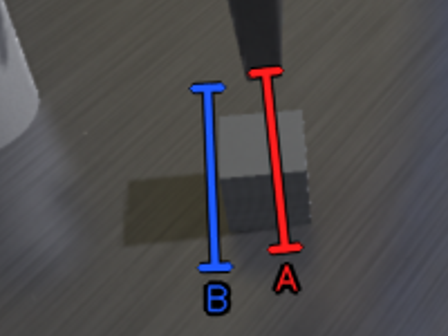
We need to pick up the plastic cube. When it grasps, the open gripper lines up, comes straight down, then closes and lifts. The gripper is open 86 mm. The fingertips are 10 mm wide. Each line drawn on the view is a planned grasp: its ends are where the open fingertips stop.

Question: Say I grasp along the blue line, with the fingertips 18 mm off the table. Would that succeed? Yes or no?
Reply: No
